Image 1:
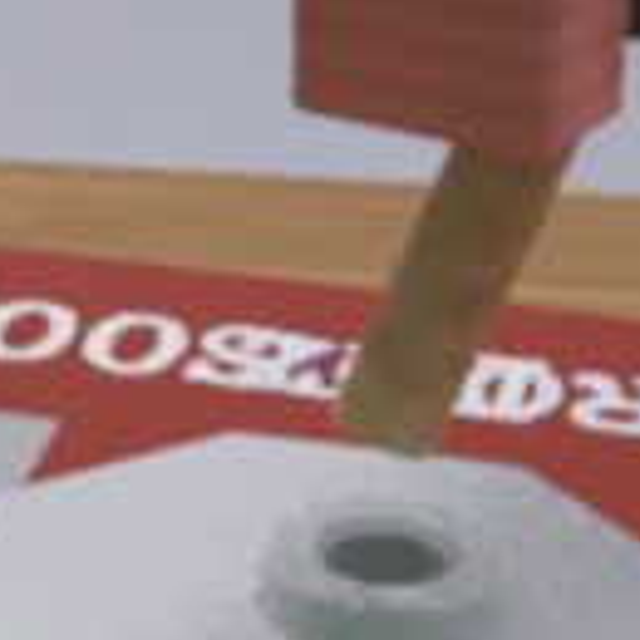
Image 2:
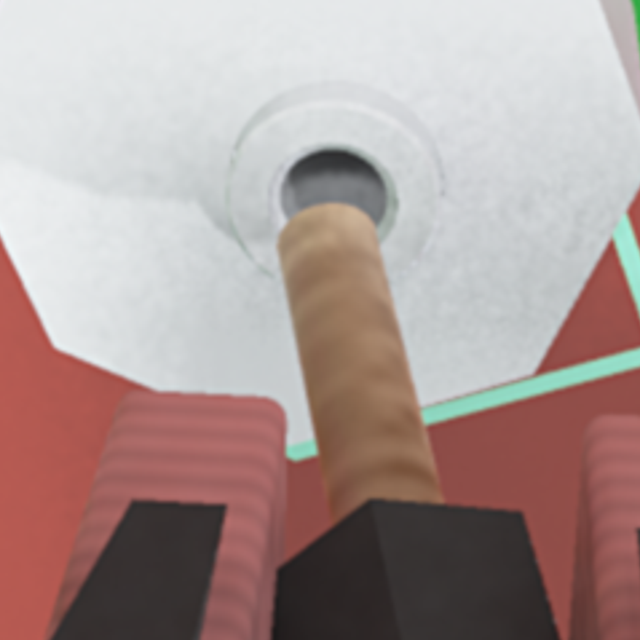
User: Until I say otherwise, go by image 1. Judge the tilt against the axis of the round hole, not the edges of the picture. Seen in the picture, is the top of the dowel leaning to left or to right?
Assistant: right

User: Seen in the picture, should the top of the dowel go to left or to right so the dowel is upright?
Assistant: left

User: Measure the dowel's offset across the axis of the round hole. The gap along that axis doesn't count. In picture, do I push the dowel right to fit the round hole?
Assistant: Yes

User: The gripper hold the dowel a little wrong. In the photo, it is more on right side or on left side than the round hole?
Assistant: Left side
